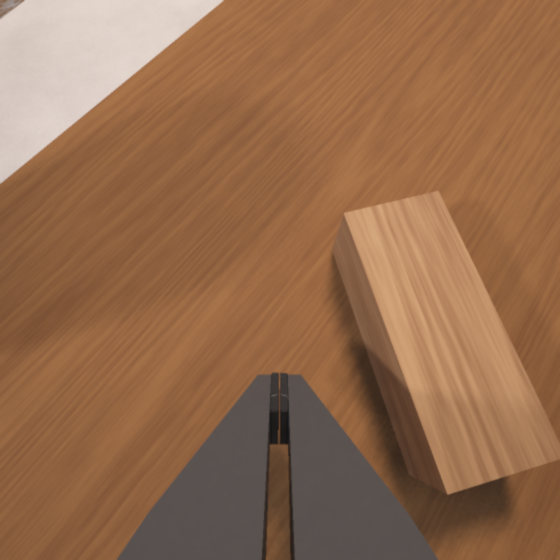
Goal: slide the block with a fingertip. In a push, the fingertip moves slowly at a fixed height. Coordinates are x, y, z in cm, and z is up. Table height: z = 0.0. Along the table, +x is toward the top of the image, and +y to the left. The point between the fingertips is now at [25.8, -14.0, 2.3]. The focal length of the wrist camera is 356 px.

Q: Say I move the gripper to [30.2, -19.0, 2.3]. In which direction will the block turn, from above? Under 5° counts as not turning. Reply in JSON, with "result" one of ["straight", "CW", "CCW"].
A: {"result": "CW"}
